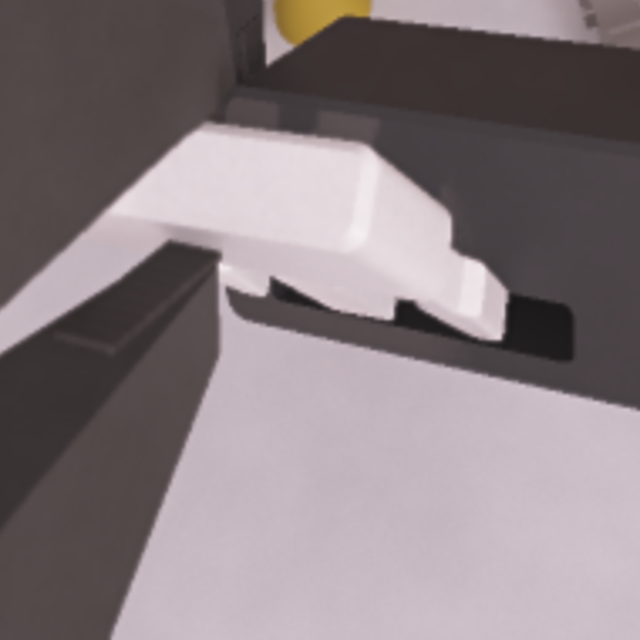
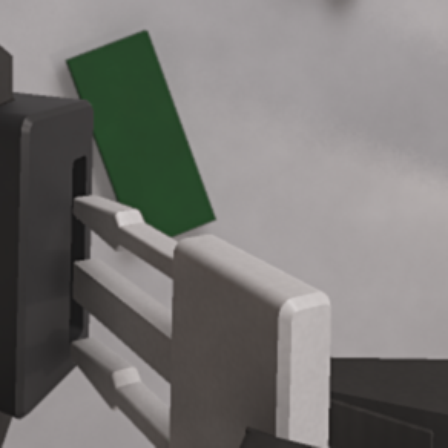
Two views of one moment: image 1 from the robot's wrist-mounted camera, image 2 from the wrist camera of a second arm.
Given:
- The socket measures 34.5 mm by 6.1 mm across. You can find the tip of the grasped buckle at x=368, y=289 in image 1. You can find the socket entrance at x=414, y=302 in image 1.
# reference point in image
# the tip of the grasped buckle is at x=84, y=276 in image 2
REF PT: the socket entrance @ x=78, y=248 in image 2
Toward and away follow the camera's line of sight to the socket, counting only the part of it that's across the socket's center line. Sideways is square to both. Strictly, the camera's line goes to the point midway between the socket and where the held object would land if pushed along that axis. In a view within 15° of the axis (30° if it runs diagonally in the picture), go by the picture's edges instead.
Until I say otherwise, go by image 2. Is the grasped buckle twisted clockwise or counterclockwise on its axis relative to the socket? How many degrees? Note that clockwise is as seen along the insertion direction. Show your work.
Across its tip, its midline runs from x=82, y=357 to x=85, y=196
Matched to the socket, that would run from x=80, y=357 to x=87, y=196
So it's rolled about 2° counterclockwise
Answer: 2 degrees counterclockwise
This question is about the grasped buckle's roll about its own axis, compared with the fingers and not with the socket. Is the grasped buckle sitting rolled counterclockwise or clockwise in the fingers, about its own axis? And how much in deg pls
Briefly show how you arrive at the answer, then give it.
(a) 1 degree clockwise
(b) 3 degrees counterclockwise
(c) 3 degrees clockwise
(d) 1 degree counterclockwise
Across its tip, its midline runs from x=82, y=357 to x=85, y=196
Square in the fingers, that would run from x=78, y=357 to x=89, y=196
So it's rolled about 3° counterclockwise
Answer: b
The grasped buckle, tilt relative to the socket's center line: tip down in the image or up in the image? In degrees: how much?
14 degrees up
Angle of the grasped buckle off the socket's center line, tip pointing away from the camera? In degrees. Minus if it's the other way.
31
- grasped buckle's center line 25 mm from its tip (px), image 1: x=279, y=236
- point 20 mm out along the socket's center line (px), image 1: x=344, y=390
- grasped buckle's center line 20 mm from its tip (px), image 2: x=149, y=329
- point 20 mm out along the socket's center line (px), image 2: x=181, y=274
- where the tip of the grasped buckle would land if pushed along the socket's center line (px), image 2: x=74, y=274
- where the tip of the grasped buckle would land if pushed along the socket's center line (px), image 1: x=375, y=282
